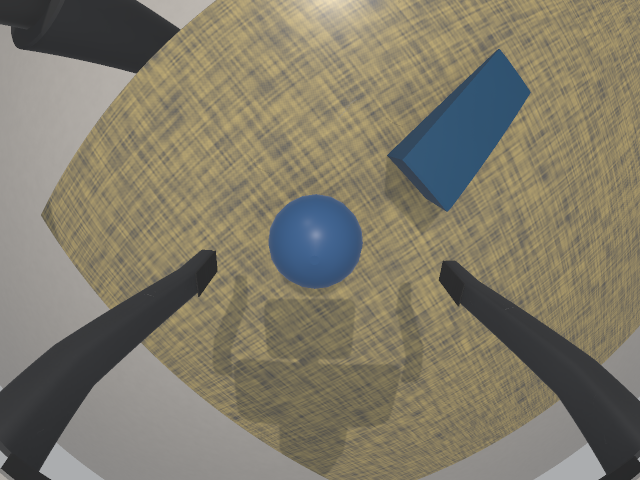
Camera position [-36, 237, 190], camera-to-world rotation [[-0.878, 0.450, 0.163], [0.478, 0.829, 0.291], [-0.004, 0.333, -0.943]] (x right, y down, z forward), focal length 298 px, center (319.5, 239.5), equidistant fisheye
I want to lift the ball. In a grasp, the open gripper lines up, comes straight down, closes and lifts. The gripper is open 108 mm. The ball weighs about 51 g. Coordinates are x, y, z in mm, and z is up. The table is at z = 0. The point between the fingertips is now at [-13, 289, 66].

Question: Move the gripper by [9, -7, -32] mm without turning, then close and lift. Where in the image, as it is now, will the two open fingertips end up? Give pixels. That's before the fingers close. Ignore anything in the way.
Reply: [216, 236] and [403, 244]

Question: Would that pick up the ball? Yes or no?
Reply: Yes
